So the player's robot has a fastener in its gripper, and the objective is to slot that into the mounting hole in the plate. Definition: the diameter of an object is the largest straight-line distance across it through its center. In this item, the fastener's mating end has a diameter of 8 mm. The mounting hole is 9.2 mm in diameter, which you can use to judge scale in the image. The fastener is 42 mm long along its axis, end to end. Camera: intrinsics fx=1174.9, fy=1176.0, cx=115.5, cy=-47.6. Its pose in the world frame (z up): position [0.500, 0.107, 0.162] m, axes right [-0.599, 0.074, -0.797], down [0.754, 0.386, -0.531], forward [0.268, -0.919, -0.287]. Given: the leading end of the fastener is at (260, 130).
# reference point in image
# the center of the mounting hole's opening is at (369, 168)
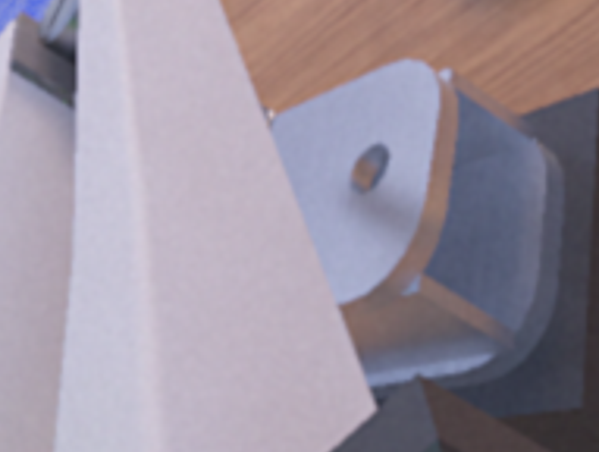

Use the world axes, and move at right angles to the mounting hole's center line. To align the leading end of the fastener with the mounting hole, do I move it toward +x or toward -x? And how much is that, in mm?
-x, 10 mm

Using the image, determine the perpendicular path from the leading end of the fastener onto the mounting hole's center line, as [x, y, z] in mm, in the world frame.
[-9.9, 14.6, 0.0]

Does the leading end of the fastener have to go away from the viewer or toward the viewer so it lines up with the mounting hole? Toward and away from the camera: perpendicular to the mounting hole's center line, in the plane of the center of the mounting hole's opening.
Toward

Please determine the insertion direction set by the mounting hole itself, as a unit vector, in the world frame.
[0.00, 0.00, -1.00]

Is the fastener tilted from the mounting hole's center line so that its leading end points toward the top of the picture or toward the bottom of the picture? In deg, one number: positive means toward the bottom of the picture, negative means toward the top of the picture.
0

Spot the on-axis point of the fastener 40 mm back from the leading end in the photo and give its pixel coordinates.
(71, 9)

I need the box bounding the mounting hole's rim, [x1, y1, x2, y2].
[349, 143, 389, 194]

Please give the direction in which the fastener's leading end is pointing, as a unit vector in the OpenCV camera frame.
[0.81, 0.54, 0.25]

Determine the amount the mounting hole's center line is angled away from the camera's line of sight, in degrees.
58 deg

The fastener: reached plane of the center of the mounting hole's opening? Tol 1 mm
No

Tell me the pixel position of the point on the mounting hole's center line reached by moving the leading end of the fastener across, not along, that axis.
(316, 134)

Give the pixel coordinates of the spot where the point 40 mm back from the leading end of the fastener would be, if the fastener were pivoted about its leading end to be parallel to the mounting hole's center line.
(73, 10)

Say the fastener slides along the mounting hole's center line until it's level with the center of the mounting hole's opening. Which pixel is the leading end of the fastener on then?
(309, 161)

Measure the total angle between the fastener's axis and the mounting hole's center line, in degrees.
2 deg

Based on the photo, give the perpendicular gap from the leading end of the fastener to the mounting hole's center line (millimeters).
18 mm
